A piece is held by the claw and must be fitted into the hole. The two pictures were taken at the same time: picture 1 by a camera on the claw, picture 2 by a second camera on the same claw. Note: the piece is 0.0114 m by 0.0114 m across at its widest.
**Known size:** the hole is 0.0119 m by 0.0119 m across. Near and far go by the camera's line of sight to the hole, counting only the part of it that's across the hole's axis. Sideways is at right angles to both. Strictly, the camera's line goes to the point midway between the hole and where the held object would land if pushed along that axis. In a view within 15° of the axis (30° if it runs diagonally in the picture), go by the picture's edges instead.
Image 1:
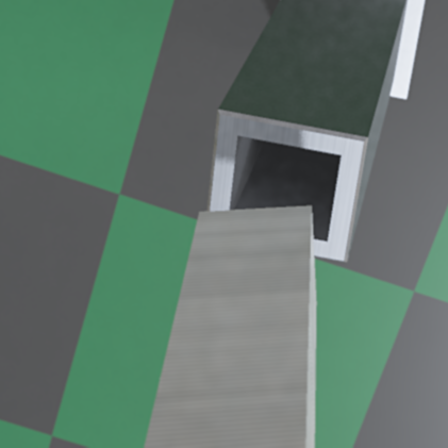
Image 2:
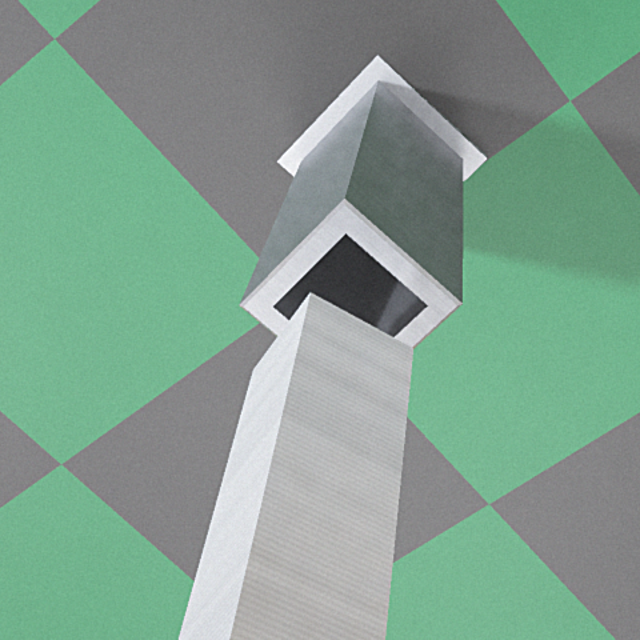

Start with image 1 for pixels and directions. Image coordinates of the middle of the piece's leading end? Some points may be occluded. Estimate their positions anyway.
(259, 255)
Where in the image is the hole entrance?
(283, 189)
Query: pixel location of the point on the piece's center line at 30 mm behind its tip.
(238, 437)
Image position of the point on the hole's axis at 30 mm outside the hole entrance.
(217, 359)
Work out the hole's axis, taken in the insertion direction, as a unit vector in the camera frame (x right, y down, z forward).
[0.04, -0.41, 0.91]
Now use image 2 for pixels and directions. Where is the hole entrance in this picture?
(350, 306)
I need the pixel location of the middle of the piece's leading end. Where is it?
(333, 355)
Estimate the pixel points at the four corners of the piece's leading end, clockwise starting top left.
(313, 296), (405, 345), (351, 411), (262, 365)
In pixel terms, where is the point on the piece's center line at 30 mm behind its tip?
(286, 602)
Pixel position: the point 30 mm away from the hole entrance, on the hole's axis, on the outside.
(316, 459)
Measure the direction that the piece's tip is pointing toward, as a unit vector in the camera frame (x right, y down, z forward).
[0.06, -0.57, 0.82]
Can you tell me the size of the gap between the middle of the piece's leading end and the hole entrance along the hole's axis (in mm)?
12.3 mm
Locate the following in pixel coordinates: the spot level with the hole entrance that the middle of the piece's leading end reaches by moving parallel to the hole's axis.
(345, 302)
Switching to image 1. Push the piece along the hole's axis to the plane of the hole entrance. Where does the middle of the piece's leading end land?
(282, 194)
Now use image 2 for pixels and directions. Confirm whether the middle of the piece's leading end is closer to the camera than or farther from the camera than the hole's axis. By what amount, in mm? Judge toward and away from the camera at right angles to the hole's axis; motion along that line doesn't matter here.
Closer, 0.3 mm
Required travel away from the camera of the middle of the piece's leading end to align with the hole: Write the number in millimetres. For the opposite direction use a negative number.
0.3
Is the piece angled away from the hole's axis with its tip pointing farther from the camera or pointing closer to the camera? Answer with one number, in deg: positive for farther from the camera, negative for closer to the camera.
-11
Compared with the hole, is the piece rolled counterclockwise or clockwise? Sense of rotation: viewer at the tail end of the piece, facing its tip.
Counterclockwise
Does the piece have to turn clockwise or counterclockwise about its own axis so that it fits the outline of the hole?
Clockwise
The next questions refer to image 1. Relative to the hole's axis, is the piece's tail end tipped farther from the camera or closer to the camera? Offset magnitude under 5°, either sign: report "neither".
Closer
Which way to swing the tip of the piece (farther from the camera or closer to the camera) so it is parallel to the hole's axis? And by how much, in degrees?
Closer, 8°
